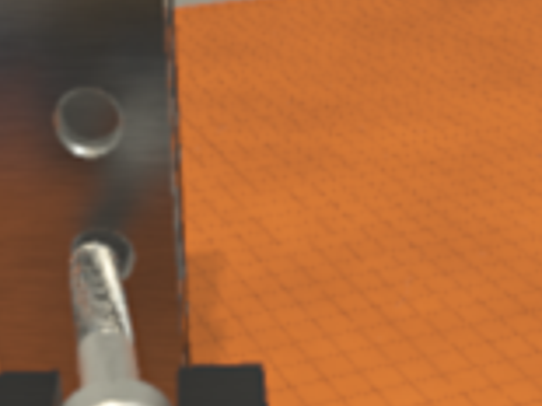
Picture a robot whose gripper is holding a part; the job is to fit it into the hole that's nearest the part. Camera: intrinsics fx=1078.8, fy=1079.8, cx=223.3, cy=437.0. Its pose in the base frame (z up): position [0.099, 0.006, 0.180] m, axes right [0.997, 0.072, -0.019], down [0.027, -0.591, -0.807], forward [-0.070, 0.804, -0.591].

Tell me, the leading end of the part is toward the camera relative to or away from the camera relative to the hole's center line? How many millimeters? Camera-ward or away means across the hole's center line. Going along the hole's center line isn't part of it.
toward, 1.0 mm
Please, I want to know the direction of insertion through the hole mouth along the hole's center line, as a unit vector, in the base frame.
[-0.10, 0.99, 0.00]
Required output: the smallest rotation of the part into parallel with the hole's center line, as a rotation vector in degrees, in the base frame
[0, 0, -7]
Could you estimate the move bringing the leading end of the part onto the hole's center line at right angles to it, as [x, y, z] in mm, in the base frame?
[1.1, 0.1, -1.3]
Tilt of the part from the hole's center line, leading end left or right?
left
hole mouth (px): (102, 257)
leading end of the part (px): (94, 265)
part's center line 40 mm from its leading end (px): (108, 373)
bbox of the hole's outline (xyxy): [73, 231, 130, 281]
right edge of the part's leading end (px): (118, 268)
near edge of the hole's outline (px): (105, 231)
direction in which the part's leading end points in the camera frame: [-0.16, -0.58, 0.80]
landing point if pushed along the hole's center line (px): (96, 251)
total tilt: 7°
